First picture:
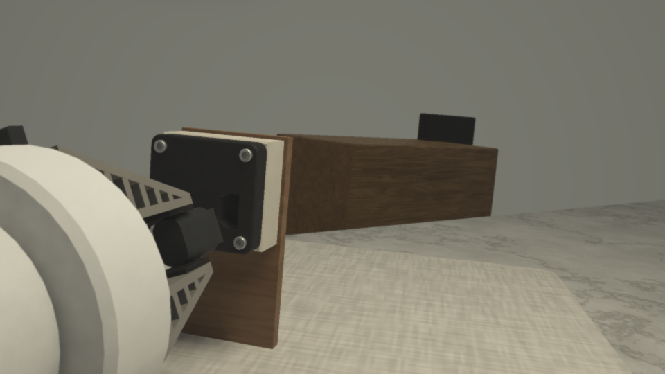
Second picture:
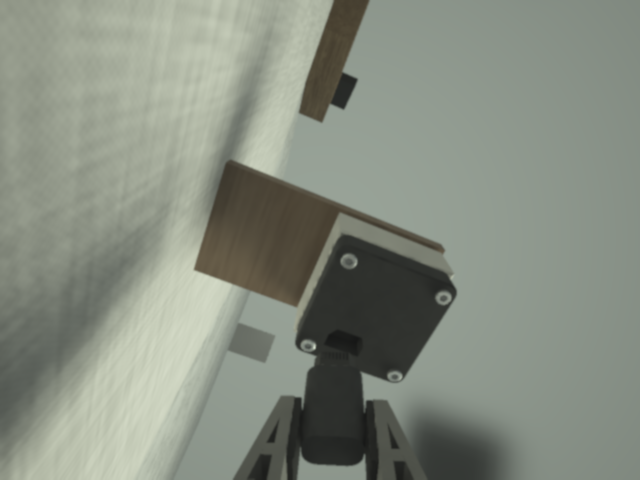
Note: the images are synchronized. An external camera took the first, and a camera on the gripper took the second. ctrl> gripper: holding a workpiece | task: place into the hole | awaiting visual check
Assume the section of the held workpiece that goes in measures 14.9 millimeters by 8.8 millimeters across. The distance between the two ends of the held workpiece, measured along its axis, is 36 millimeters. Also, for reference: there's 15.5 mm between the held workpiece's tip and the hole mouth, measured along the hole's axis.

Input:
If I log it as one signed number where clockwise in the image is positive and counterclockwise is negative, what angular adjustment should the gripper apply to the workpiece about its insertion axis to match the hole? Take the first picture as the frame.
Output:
22°
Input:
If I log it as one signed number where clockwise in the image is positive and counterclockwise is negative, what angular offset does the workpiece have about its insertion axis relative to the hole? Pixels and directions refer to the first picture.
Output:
-22°
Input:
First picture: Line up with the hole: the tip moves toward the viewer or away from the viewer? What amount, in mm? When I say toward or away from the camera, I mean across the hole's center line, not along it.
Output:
Toward, 4 mm
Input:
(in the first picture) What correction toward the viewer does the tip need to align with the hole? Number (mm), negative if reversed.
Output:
4
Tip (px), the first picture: (209, 227)
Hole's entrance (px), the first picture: (228, 210)
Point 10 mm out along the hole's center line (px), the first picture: (219, 213)
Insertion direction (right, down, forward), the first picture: [0.26, -0.09, 0.96]
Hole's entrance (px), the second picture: (345, 342)
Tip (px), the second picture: (334, 361)
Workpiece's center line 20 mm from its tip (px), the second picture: (333, 405)
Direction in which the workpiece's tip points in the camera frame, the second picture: [0.05, -0.39, 0.92]
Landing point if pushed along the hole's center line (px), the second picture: (334, 335)
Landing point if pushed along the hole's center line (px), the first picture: (224, 221)
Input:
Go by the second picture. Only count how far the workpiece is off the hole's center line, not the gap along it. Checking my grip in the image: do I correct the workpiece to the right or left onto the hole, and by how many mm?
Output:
Right, 4 mm
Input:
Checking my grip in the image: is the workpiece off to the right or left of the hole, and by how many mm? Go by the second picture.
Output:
Left, 4 mm
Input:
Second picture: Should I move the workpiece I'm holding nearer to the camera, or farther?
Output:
I should move it farther.
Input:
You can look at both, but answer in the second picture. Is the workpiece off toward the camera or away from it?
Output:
toward
